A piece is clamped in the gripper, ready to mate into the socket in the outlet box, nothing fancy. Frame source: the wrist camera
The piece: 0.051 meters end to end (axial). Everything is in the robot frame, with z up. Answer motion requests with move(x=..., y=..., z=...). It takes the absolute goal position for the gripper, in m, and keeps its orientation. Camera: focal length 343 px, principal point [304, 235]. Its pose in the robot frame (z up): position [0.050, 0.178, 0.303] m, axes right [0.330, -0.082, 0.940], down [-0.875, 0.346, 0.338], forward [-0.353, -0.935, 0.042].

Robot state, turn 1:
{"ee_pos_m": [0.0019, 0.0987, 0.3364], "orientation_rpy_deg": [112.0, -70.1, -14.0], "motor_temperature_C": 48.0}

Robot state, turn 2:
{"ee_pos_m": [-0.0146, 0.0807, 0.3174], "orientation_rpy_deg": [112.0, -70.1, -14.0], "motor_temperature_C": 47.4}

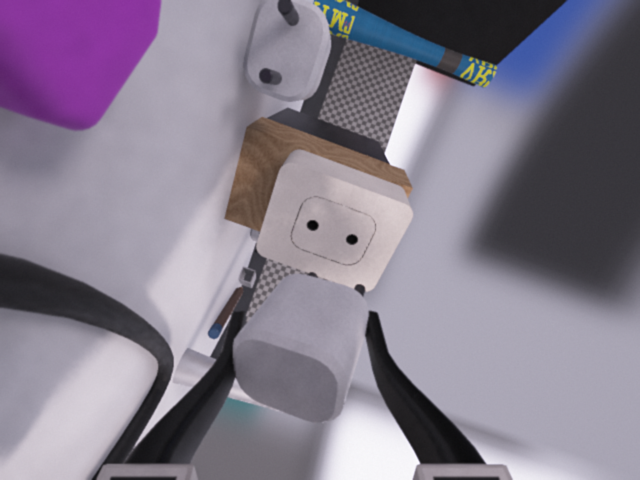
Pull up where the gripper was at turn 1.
[0.0019, 0.0987, 0.3364]
